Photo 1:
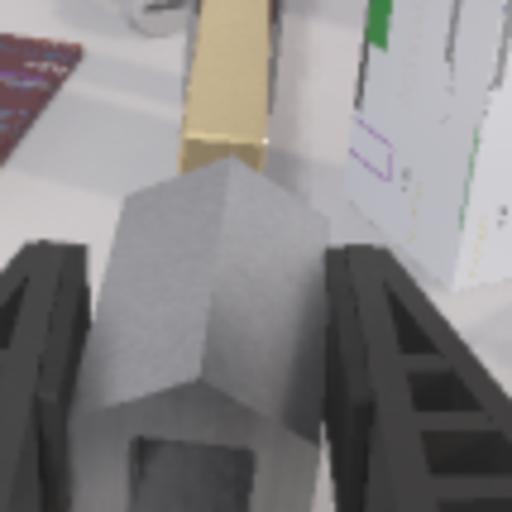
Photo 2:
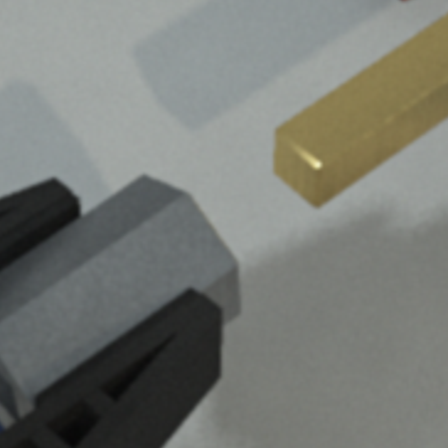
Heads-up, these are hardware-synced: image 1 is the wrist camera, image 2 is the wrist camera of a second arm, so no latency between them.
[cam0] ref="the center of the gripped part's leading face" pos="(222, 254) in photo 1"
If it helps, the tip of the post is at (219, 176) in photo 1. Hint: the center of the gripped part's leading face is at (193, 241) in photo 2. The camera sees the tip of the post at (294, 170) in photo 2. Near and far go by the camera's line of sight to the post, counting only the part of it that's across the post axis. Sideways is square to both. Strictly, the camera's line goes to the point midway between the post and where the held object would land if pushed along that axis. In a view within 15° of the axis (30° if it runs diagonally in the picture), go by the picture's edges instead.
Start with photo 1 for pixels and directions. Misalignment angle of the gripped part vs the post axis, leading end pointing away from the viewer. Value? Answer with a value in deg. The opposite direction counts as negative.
-5
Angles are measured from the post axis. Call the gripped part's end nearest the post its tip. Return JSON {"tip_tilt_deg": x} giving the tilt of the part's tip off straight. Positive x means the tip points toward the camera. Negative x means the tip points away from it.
{"tip_tilt_deg": 5}
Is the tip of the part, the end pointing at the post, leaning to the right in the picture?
Yes
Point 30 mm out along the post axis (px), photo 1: (205, 321)
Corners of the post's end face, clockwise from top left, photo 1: (184, 138), (261, 145), (253, 213), (179, 206)
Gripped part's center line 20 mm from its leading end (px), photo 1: (204, 384)
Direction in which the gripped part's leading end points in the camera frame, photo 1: [0.08, -0.54, 0.84]
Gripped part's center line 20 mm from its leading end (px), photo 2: (75, 325)
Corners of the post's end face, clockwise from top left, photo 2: (274, 133), (316, 168), (313, 207), (272, 172)
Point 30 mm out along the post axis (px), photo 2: (129, 283)
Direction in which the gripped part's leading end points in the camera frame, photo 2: [0.78, -0.49, 0.38]
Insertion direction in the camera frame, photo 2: [0.77, -0.45, 0.45]
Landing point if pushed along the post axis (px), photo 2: (299, 169)
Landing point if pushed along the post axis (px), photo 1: (229, 167)
